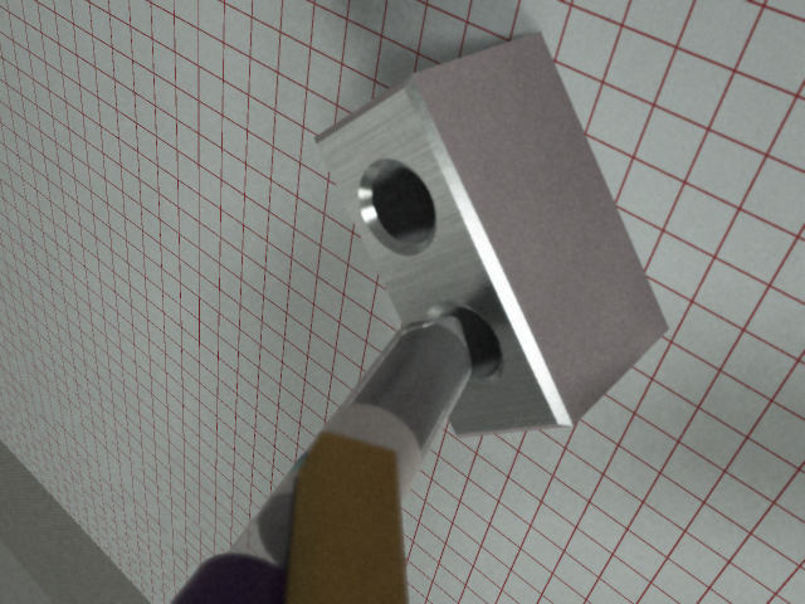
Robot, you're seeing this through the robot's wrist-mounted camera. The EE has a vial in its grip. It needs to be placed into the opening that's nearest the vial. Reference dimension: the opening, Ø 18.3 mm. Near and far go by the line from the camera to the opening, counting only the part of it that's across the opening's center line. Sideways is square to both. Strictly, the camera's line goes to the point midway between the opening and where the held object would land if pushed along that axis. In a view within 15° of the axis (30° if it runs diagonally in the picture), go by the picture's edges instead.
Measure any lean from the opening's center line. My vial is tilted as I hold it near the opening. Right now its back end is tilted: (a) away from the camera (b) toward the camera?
b
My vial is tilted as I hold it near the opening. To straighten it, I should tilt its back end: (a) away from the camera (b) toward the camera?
a
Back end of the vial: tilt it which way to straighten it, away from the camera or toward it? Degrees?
Away from the camera, 17°
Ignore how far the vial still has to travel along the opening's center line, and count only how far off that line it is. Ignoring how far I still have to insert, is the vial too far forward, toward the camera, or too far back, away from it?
It's too far forward.
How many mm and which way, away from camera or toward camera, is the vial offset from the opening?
3.4 mm toward the camera.
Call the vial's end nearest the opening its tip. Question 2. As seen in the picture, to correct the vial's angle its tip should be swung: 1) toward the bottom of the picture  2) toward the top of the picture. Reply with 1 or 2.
1
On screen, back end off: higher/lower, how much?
Lower, 12°
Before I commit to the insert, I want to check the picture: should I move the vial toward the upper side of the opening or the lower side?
Move it toward the lower side in the picture.
